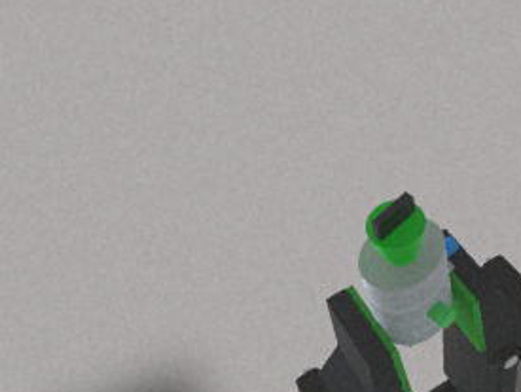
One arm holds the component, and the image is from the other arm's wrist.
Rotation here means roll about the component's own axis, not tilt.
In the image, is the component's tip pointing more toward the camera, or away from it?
Toward

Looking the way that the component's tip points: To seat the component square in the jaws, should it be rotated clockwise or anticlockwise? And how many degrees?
14 degrees anticlockwise

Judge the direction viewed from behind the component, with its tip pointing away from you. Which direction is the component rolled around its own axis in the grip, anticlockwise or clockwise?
Clockwise

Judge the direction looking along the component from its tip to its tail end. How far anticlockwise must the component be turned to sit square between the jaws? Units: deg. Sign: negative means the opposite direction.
-14

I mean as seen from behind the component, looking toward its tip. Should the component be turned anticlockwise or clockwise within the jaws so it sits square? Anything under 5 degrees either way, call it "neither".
Anticlockwise
